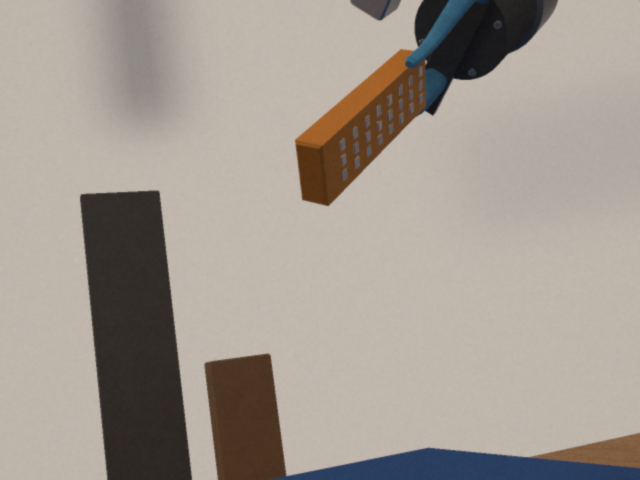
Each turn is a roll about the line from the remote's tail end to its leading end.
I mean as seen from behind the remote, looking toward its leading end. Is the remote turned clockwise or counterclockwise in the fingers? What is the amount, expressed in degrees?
Clockwise, 25°
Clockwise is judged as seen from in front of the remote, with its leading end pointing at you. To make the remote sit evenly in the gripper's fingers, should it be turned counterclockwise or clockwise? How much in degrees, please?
Clockwise, 25°
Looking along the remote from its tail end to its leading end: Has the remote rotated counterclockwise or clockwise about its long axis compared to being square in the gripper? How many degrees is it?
Clockwise, 25°
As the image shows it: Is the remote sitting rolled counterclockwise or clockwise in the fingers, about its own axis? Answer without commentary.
Counterclockwise
